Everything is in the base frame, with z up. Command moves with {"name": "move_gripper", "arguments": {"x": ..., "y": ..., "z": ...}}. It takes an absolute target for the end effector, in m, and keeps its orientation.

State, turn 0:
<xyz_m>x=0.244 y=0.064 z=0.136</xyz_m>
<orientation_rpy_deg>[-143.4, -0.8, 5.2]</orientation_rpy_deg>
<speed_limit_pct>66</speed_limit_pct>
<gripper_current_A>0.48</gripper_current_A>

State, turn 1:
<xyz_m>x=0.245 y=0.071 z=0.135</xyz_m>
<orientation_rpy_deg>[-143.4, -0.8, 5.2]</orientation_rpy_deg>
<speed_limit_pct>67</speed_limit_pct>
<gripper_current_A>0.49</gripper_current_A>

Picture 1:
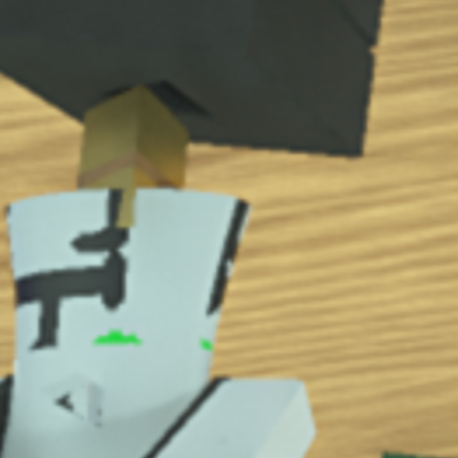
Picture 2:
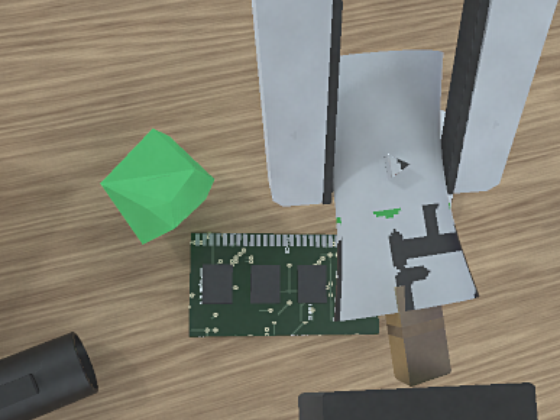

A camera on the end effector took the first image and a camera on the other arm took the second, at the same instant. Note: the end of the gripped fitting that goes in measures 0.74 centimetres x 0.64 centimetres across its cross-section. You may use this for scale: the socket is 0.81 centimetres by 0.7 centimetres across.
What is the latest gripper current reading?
0.49 A

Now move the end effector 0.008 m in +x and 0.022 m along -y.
{"name": "move_gripper", "arguments": {"x": 0.253, "y": 0.049, "z": 0.135}}

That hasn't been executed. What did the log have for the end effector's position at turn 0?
x=0.244 y=0.064 z=0.136
